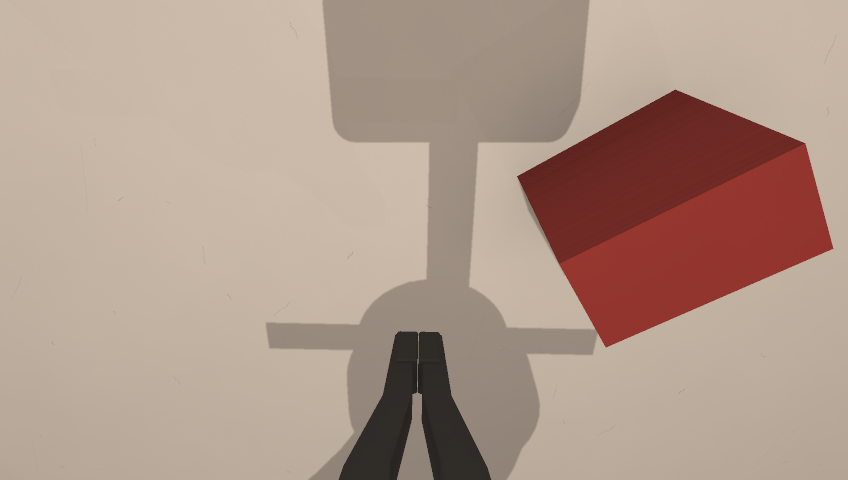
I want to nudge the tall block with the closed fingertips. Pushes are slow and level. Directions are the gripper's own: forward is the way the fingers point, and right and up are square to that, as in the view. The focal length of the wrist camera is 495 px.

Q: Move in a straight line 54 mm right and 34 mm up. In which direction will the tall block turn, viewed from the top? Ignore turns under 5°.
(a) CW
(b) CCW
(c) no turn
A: c

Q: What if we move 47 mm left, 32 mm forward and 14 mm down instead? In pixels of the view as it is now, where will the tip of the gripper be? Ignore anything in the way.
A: (303, 321)

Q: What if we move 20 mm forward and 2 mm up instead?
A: (419, 308)
